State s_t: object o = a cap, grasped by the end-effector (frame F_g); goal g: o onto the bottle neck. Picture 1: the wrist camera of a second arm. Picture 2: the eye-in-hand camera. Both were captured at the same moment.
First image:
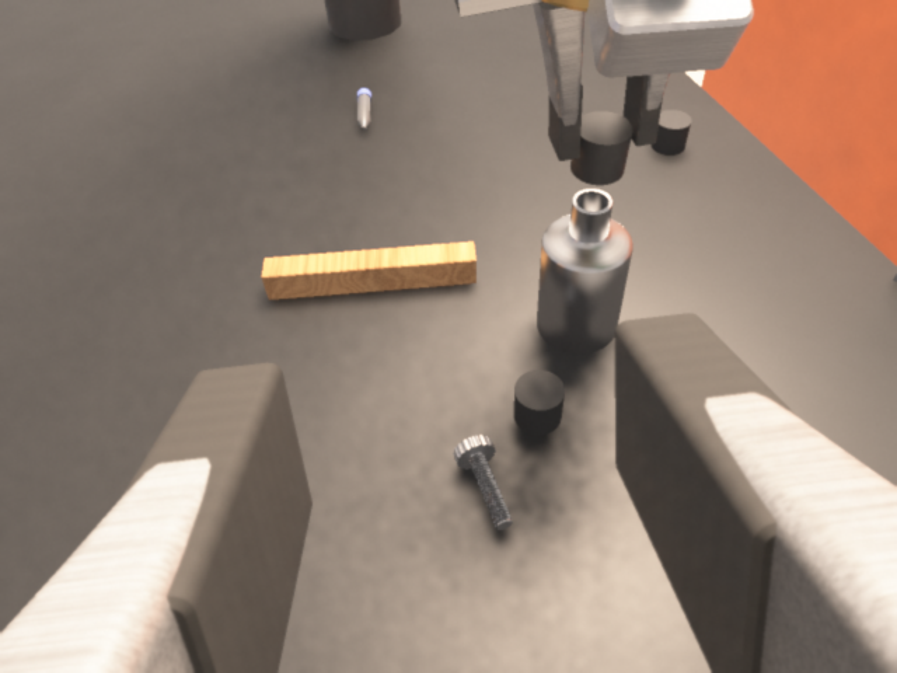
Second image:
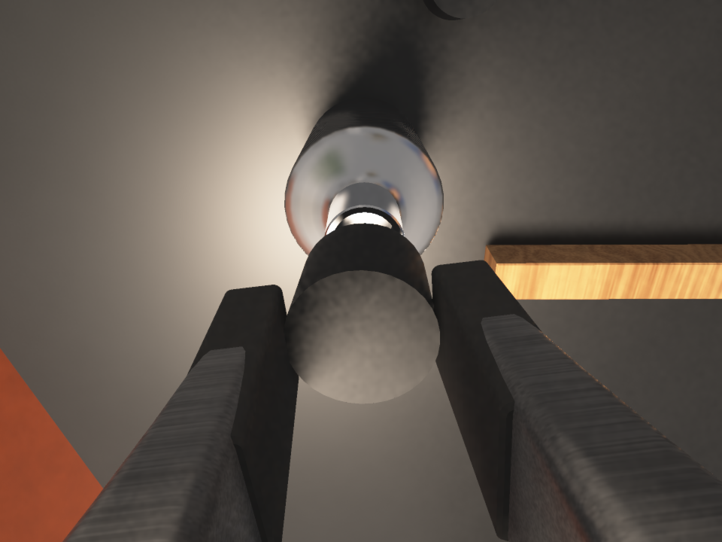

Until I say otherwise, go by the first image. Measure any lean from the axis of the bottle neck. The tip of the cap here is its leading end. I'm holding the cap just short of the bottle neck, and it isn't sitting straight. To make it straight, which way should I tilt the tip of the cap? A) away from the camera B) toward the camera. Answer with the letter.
B

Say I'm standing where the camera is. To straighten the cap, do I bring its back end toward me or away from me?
Away

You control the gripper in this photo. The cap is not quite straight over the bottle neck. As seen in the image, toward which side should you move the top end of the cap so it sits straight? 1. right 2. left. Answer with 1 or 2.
2

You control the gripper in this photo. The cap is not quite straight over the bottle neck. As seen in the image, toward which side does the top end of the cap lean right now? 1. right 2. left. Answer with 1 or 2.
1

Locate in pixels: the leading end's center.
(597, 168)

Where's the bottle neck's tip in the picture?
(592, 200)

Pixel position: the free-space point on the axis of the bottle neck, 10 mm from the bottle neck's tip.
(594, 183)

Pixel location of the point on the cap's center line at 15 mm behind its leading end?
(602, 140)

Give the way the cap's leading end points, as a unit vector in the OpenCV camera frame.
[0.01, 0.63, 0.78]

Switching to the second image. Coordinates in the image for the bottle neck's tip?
(364, 244)

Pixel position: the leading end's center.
(364, 281)

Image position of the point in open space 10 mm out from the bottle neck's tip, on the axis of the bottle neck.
(364, 263)

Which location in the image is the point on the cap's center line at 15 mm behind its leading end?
(362, 320)

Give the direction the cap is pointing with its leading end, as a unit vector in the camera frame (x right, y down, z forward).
[0.03, -0.41, 0.91]

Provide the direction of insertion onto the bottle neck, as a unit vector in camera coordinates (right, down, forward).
[0.00, -0.45, 0.89]

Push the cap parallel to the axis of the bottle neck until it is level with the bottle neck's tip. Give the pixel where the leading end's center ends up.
(364, 244)

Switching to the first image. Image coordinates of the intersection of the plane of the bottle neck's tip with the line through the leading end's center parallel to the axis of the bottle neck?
(592, 201)
